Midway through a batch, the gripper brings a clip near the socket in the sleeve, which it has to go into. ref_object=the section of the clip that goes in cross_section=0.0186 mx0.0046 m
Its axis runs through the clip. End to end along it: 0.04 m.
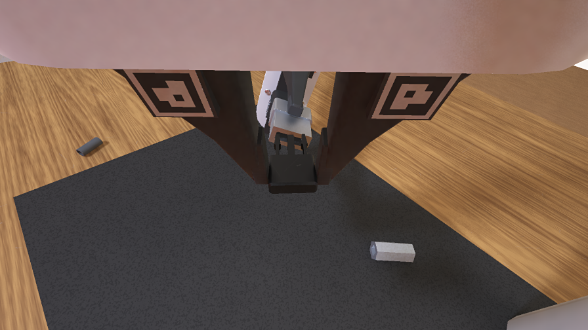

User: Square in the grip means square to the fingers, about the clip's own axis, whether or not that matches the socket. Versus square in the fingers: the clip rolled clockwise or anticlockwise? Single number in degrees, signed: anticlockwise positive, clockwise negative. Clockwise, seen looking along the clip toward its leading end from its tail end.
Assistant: 0
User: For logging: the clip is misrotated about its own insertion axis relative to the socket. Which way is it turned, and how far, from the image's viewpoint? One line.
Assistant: counterclockwise 19 degrees
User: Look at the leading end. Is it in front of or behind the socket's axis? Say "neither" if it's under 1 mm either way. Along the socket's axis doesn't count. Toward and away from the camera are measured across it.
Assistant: in front
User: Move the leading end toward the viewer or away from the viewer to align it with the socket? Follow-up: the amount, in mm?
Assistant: away, 9.6 mm
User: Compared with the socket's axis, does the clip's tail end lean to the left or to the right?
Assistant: right
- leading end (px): (290, 137)
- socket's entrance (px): (290, 139)
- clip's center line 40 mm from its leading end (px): (293, 189)
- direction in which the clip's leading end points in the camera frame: [-0.04, -0.69, 0.72]
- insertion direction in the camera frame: [-0.01, -0.66, 0.75]
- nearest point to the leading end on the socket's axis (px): (290, 150)
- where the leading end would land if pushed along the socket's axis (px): (290, 126)
